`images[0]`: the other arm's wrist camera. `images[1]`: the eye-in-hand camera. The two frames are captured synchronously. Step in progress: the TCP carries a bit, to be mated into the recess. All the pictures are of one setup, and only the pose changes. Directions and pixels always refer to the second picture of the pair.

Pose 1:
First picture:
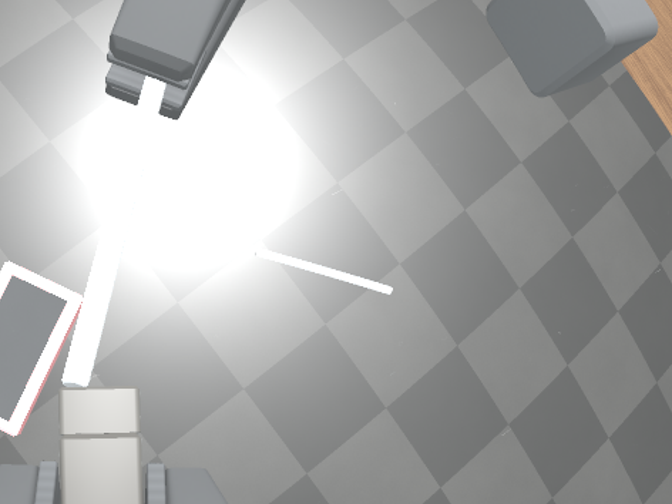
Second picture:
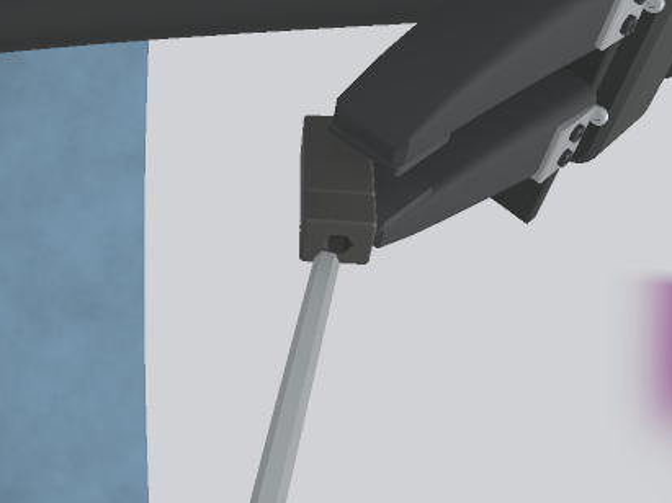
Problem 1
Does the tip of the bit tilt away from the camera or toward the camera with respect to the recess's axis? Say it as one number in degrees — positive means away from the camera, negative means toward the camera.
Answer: +16
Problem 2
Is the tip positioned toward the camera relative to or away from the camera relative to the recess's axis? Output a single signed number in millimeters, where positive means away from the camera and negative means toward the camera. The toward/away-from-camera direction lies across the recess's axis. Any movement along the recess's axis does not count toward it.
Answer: +3
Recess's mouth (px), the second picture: (337, 244)
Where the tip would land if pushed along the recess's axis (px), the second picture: (327, 256)
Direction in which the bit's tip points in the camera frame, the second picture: [0.17, -0.76, 0.63]

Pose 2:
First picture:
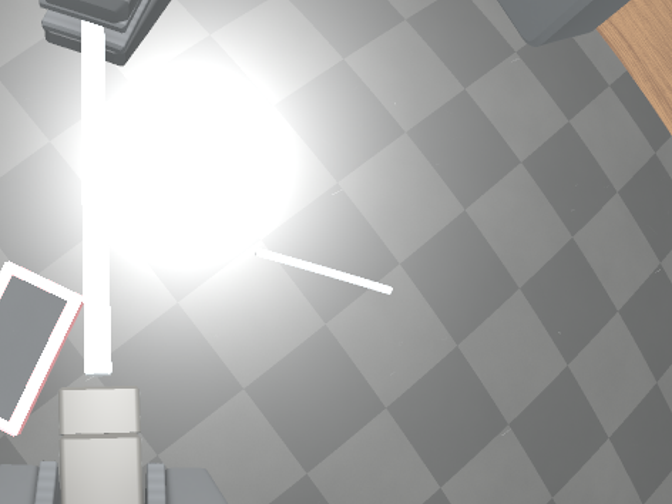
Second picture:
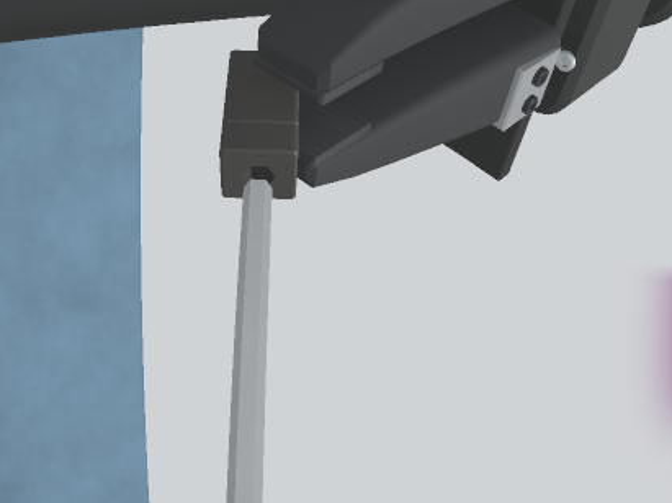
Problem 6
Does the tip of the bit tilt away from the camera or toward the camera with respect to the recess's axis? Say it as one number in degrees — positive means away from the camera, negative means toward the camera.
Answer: 0
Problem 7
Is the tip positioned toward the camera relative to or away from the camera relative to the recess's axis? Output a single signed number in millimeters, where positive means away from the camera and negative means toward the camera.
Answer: 0
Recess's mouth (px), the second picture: (258, 176)
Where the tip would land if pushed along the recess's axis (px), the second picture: (258, 176)
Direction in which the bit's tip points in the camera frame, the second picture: [0.00, -0.91, 0.40]

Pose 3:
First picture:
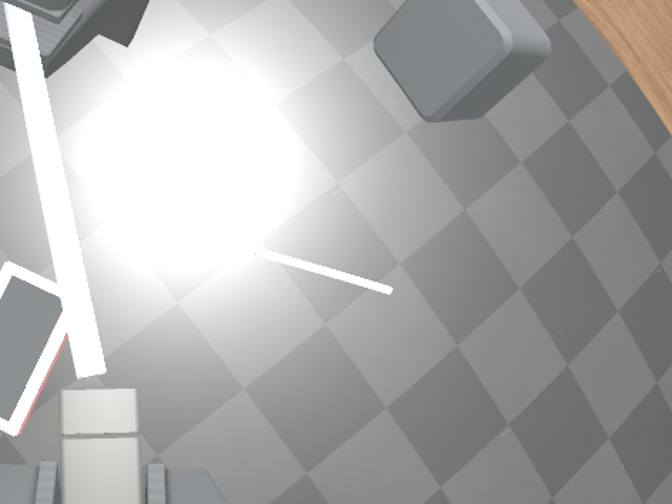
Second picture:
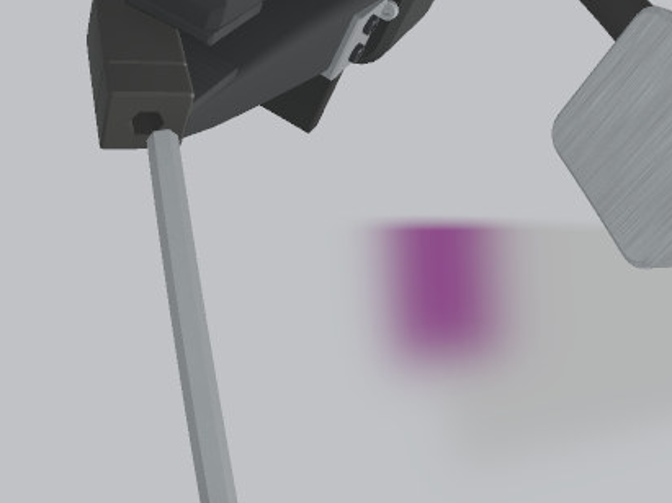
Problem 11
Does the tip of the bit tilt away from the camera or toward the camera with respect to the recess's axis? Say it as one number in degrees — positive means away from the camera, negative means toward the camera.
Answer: -10
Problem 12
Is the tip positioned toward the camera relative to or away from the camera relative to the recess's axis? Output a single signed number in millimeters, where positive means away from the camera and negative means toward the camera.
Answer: +1
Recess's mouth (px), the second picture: (146, 123)
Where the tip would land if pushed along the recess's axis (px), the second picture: (160, 127)
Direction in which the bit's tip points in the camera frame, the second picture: [-0.19, -0.97, 0.16]

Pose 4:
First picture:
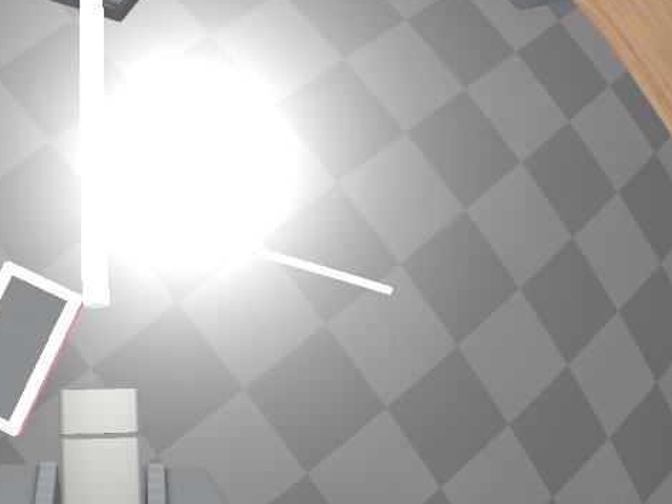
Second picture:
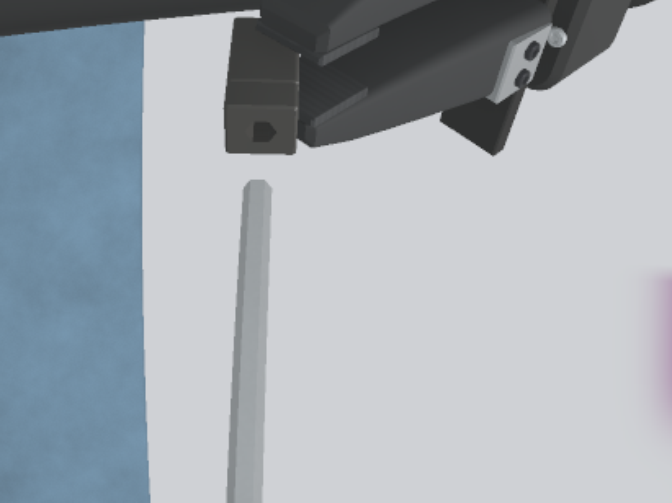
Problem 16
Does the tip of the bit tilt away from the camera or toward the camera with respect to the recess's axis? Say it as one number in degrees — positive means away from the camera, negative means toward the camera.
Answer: 0
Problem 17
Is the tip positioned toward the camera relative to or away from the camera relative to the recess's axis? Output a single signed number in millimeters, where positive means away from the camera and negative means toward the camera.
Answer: 0
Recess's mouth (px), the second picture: (260, 132)
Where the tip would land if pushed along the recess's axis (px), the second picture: (260, 132)
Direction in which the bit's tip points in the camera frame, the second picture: [0.00, -0.91, 0.41]
